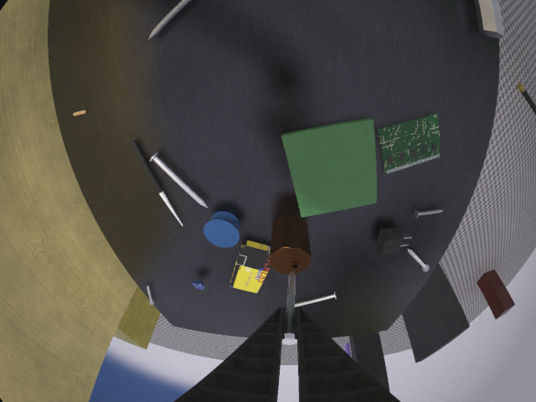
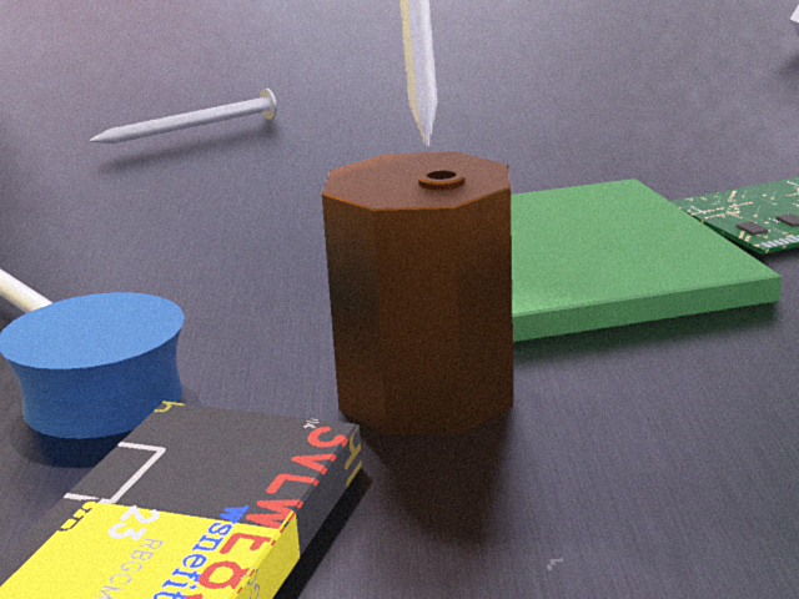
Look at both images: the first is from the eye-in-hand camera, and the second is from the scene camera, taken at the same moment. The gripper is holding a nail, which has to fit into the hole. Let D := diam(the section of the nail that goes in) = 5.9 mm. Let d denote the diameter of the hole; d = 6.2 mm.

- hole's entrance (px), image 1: [295, 266]
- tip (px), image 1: [292, 270]
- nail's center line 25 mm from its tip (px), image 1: [291, 287]
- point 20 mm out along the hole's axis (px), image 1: [295, 283]
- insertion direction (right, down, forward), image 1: [0.06, -0.55, 0.83]
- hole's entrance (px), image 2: [441, 174]
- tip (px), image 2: [427, 145]
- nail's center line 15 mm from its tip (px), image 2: [420, 71]
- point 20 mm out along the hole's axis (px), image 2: [437, 77]
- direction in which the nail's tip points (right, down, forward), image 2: [0.09, 0.99, 0.10]
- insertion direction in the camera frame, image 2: [0.05, 0.92, 0.39]
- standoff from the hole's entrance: 6 mm
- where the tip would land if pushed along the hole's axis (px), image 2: [428, 174]
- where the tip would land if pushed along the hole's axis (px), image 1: [292, 265]

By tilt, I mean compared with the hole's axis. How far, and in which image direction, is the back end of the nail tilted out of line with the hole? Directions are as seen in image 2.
3° to the left

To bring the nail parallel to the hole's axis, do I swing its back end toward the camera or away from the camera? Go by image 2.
toward

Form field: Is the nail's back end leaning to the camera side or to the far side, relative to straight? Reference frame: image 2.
The back end leans 17° to the far side.
